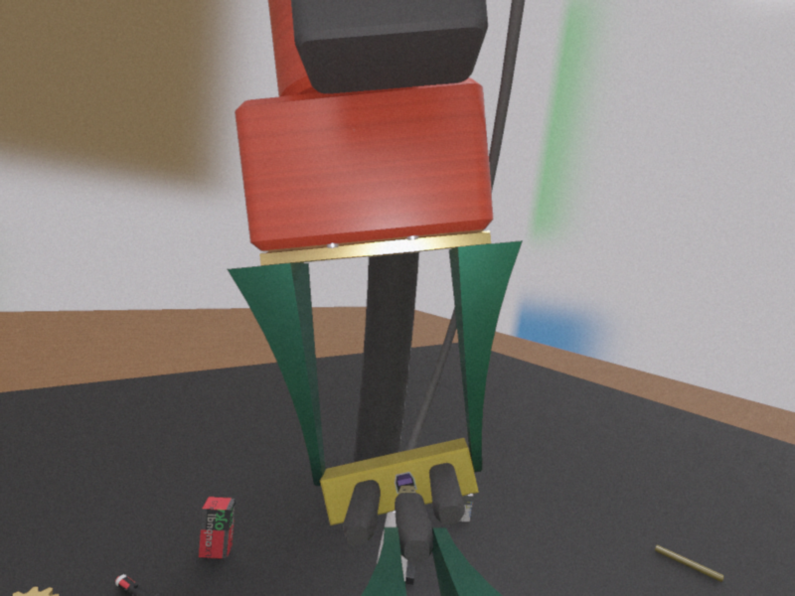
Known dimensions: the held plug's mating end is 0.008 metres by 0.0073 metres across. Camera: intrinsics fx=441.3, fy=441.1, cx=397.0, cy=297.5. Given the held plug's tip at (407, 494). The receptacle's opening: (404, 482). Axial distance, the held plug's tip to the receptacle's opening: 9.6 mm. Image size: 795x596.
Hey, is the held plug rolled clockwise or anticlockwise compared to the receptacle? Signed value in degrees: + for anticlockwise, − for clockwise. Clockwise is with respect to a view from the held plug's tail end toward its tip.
-15
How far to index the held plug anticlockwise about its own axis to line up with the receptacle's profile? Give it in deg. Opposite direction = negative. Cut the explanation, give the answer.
15
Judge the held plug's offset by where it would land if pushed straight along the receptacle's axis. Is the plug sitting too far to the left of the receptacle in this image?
No
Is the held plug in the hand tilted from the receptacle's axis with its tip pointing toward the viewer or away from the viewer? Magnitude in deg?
4 degrees away
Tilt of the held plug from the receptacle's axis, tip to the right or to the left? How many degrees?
4 degrees left
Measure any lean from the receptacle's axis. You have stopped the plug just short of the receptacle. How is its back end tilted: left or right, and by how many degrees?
Right, 4°
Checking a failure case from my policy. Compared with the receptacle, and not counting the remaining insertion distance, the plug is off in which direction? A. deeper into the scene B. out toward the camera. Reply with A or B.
A
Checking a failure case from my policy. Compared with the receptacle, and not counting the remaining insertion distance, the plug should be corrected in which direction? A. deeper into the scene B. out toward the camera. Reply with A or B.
B
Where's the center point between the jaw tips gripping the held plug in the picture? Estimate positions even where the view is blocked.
(414, 537)
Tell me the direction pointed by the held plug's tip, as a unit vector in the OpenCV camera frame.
[-0.04, 0.09, 1.00]
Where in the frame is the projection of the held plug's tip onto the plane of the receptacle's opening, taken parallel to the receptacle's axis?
(407, 485)
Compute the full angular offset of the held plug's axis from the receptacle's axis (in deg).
6
